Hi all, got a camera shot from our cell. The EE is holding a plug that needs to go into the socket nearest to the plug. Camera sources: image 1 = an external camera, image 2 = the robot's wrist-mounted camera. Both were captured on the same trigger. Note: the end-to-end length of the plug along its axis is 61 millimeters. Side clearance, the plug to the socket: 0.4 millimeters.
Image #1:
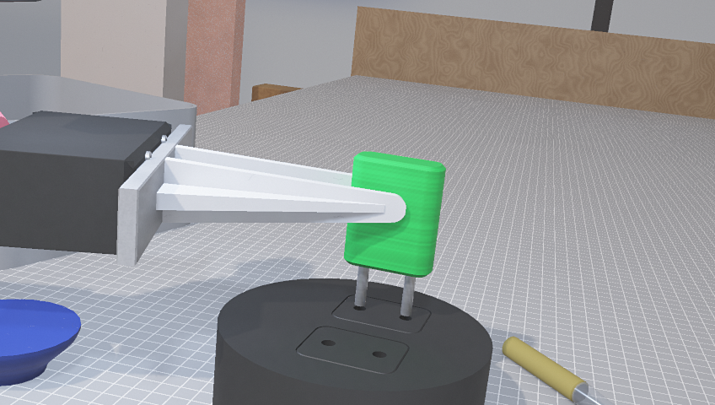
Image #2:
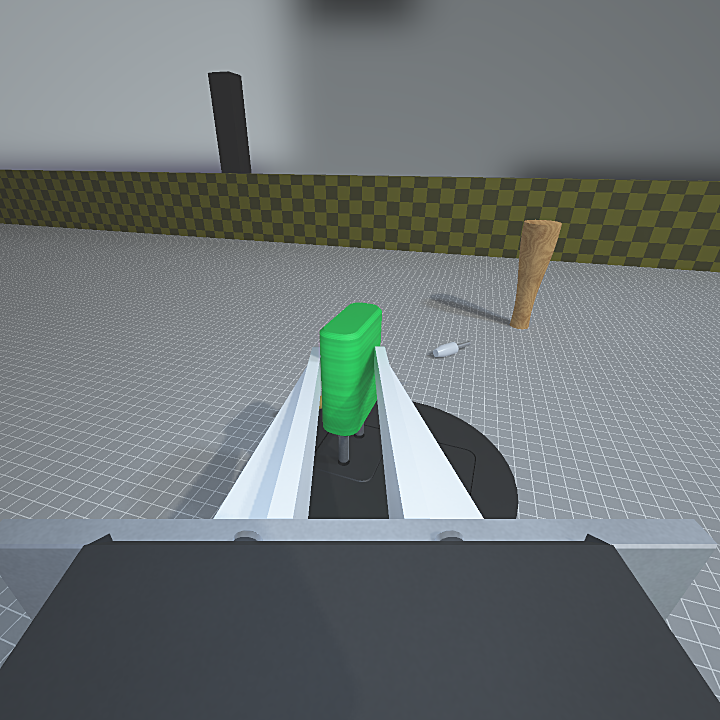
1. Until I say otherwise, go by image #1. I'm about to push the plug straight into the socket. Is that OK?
Yes. It's lined up and straight, so slide it straight in.
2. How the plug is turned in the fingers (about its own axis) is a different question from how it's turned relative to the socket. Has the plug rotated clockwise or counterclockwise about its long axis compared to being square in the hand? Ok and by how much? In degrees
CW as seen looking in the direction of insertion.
21 degrees clockwise
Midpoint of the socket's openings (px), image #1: [382, 313]
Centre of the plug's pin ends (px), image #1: [382, 310]
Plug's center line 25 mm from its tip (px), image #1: [389, 250]
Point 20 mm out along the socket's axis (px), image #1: [388, 265]
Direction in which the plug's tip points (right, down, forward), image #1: [-0.10, 0.96, 0.24]
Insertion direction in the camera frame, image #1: [-0.10, 0.96, 0.24]
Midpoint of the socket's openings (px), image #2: [351, 447]
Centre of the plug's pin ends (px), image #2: [351, 446]
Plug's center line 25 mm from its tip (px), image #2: [352, 399]
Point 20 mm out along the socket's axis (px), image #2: [352, 411]
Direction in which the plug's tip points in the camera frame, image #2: [0.00, 0.88, 0.48]
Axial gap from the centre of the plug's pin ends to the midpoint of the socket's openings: 1.1 mm
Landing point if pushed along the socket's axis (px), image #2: [351, 447]
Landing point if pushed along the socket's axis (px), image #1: [382, 313]
